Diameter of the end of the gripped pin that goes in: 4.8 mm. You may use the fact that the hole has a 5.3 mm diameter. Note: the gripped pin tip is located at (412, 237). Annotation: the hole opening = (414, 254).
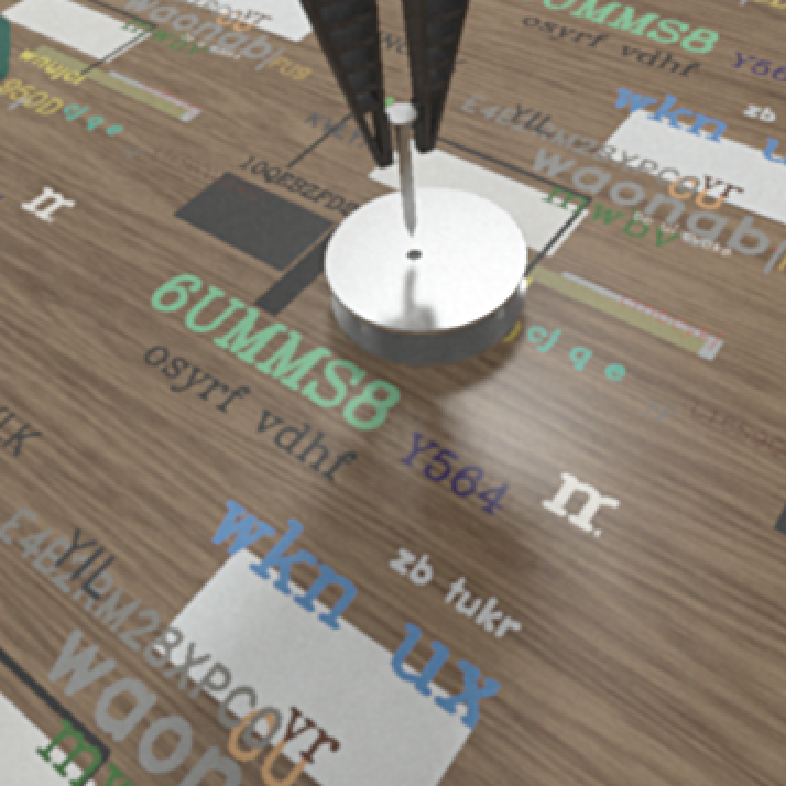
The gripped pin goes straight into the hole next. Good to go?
Yes. It's lined up and straight, so push it straight in.

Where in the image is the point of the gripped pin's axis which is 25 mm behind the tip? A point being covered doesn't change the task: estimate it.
(407, 185)

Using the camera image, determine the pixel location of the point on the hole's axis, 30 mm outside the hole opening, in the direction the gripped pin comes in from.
(408, 193)

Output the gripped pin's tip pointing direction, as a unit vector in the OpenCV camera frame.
[0.06, 0.66, 0.75]

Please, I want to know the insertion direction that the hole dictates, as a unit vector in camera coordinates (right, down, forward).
[0.06, 0.66, 0.75]

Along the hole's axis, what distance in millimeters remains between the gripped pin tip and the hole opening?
8.6 mm

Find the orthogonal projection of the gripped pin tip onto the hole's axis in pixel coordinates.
(412, 237)
